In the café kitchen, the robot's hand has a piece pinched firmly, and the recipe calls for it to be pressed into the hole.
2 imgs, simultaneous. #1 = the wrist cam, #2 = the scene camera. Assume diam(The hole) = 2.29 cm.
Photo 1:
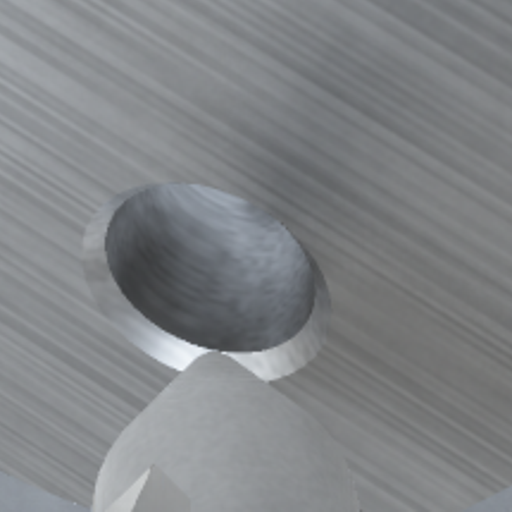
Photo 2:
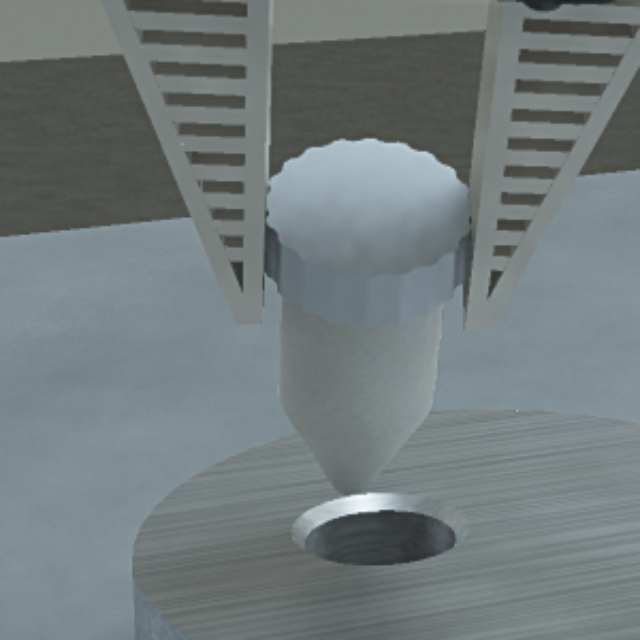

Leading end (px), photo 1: (214, 379)
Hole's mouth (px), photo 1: (203, 285)
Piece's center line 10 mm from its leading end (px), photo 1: (219, 442)
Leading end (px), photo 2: (350, 481)
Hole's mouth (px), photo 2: (380, 528)
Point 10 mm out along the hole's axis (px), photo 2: (379, 466)
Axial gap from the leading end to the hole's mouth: 8 mm
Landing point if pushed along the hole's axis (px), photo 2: (351, 528)
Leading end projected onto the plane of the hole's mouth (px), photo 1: (231, 315)
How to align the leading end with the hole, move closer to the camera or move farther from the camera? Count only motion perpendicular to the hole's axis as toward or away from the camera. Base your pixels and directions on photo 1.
Closer
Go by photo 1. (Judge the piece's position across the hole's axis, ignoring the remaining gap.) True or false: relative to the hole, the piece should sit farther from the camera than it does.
False
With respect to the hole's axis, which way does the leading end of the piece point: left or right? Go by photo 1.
Left
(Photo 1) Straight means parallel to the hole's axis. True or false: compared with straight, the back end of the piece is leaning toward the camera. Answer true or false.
true
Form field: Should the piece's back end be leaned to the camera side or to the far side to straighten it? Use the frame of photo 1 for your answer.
The back end should be leaned 25° to the far side.
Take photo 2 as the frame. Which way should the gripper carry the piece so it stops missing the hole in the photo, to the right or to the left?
It should carry it to the right.
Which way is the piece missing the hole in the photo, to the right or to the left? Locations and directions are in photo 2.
It's missing it to the left.
